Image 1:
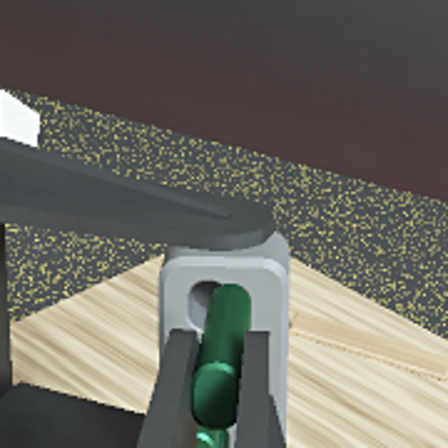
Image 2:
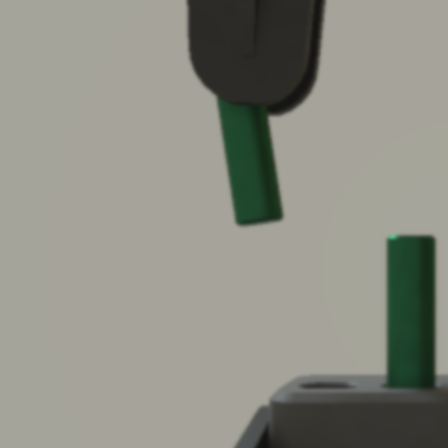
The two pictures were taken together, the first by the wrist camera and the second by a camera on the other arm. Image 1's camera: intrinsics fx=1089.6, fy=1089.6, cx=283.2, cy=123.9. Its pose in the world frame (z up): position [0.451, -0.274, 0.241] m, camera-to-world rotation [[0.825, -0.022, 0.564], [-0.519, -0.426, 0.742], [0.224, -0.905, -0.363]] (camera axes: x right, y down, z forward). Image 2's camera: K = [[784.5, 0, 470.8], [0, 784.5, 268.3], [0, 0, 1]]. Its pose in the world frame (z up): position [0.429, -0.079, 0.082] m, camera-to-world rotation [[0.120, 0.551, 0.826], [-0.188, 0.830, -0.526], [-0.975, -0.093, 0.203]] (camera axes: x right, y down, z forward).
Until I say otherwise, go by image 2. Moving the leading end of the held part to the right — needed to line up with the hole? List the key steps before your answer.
Tip at (260, 223), hole at (329, 385)
Gap along the axis ≈ 29.1 mm
Pushed straight in, it lands at (260, 380)
Its miss has a component of 68.8 px to the left
Scale that way ≈ 5.64 px/mm
Offset = 68.8 / 5.64 = 12.2 mm
=> Yes

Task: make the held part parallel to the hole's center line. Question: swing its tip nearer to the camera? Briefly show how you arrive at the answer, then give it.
If it were straight, the held part would be seen about 93° from end-on
It's seen about 95° from end-on
Its rear end leans 95 - 93 = 2° further from the camera, so its tip points nearer to the camera
=> No

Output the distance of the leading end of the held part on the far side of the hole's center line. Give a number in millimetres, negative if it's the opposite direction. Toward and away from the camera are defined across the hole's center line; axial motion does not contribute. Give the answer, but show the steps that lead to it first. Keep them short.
Image 2: tip at (260, 223), hole at (329, 385)
Image 1: tip at (230, 309), hole at (208, 307)
Let g be the gap along the axis, d the offset away from image 2's camera, and s the offset to the right in image 2
s ≈ -12.2 mm
In image 2 it looks 30.0 mm out along the axis: 0.99 g + 0.15 d + 0.01 s = 30.0
In image 1 it looks 3.6 mm across the axis (right is positive): 0.93 d + 0.36 s = 3.6
Solving: g = 29.1 mm, d = 8.6 mm
=> 8.6

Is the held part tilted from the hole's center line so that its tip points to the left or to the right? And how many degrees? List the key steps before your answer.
Tip at (260, 223)
20 mm back along its center line: (244, 116)
If it were straight, that would be at (260, 115)
The difference has a component of 16.4 px to the left
At about 5.61 px/mm, that's 16.4 / 5.61 = 2.9 mm
Its rear end leans asin(2.9 / 20) = 8° that way, so its tip points to the right
=> Right, 8°
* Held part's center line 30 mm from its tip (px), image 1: (219, 379)
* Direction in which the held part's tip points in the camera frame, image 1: [0.00, -0.13, 0.99]
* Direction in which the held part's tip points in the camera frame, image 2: [0.15, 0.99, 0.00]
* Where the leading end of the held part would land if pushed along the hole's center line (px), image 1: (239, 238)
